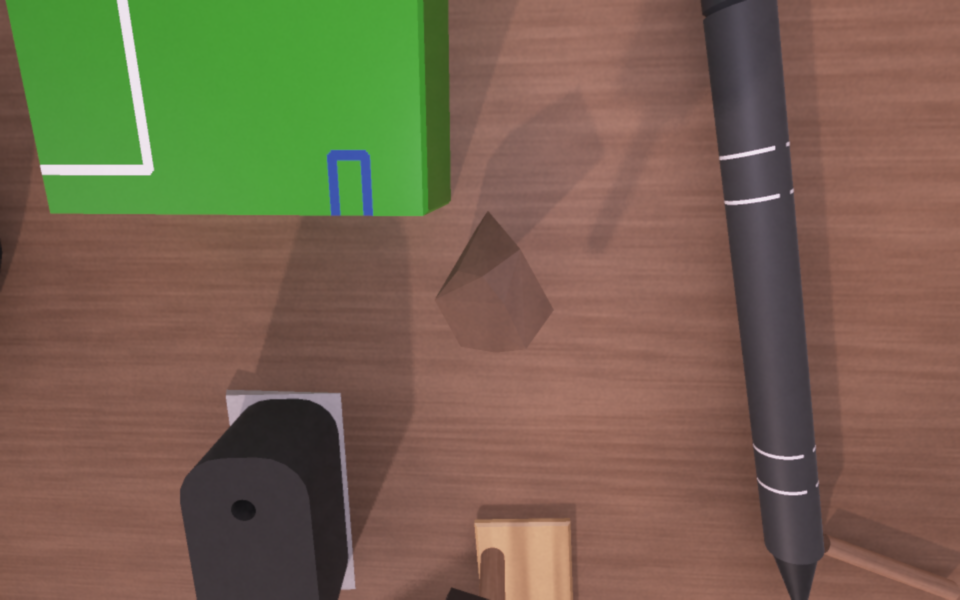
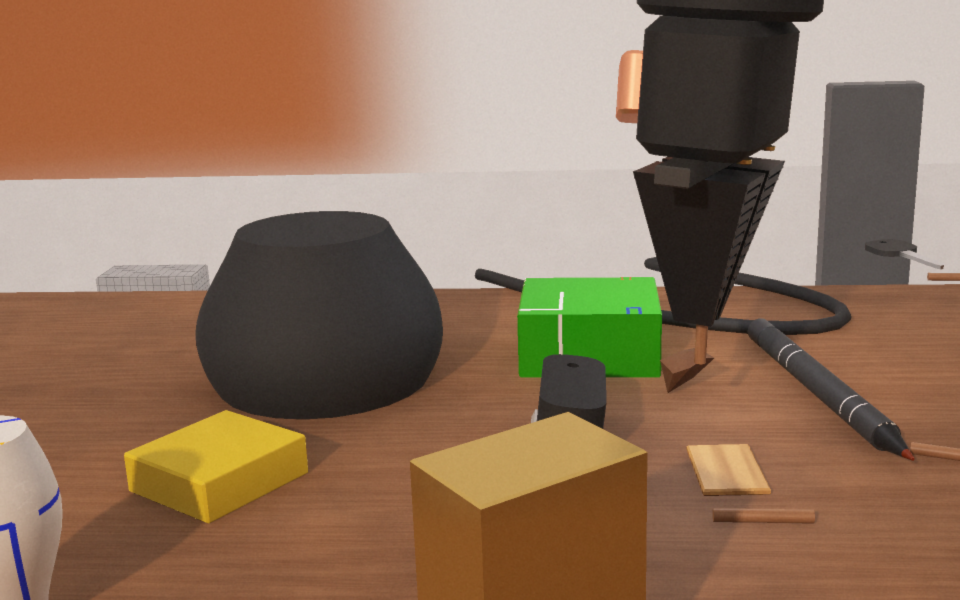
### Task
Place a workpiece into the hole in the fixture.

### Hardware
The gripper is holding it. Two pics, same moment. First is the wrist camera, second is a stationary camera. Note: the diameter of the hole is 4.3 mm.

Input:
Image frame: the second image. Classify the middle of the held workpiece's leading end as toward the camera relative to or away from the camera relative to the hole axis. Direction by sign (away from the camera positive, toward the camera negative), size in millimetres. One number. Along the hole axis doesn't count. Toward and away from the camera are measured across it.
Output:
-1.1

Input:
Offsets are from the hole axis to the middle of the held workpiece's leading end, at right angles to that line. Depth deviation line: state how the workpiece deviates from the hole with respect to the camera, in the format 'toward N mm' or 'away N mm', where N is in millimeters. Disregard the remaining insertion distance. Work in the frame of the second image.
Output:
toward 1.1 mm
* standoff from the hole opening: 7.9 mm
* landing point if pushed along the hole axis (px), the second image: (696, 383)
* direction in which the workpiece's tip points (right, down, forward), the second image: [0.00, 0.96, 0.29]

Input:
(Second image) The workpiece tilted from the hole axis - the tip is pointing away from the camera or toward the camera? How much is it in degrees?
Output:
0°
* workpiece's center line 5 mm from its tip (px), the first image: (492, 581)
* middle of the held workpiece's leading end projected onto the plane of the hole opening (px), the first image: (489, 525)
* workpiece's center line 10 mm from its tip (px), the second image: (701, 334)

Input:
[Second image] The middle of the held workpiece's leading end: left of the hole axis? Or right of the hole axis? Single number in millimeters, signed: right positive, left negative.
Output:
43.6
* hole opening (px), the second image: (572, 365)
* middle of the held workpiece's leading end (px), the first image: (492, 557)
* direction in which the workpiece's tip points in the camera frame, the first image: [0.04, -0.24, 0.97]

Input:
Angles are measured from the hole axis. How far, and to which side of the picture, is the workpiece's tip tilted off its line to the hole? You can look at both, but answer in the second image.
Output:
5° to the right
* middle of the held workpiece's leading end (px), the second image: (699, 362)
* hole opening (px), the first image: (243, 510)
